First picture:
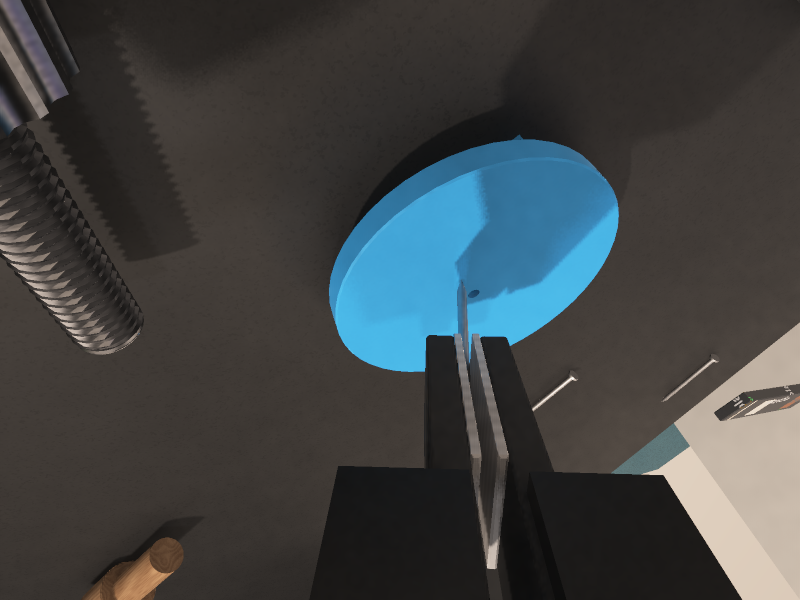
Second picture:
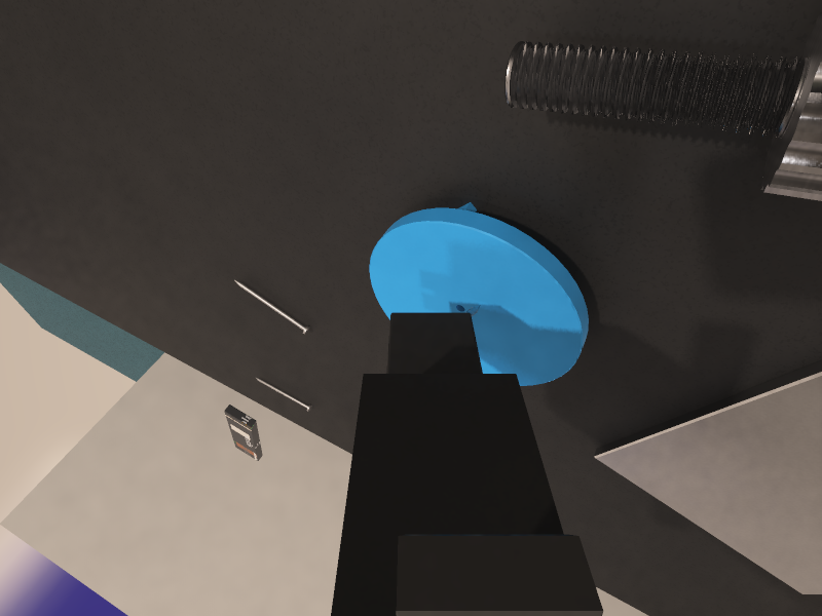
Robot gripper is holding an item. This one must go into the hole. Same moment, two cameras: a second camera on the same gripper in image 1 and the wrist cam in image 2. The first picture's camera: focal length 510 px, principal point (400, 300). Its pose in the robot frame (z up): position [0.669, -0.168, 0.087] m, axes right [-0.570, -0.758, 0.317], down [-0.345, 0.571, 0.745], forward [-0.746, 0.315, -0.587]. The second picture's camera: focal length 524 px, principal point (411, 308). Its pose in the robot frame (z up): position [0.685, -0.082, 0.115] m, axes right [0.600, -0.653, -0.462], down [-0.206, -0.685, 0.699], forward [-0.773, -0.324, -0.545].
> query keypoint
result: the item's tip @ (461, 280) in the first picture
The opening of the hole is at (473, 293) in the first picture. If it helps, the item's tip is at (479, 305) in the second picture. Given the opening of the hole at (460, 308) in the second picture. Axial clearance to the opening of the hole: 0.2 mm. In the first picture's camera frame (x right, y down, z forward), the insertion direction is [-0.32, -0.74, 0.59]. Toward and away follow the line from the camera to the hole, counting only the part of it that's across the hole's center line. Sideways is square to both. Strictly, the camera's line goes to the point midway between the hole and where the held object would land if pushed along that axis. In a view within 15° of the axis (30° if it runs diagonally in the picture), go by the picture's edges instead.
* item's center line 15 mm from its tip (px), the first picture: (463, 339)
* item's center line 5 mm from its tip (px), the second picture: (471, 312)
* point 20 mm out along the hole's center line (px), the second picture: (431, 357)
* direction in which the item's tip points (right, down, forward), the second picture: [0.58, -0.39, 0.72]
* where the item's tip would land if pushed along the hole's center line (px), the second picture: (480, 304)
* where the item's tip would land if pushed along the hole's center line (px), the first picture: (460, 279)
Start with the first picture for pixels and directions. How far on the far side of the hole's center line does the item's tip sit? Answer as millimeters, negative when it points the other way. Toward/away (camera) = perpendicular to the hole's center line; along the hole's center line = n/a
-7.8
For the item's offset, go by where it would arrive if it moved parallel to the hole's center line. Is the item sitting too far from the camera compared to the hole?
No
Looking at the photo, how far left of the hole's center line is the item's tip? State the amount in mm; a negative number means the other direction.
1.0
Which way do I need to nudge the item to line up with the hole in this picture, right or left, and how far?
Right, 1.0 mm
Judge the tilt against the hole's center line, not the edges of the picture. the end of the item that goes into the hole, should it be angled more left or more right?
left
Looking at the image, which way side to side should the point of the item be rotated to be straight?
Left
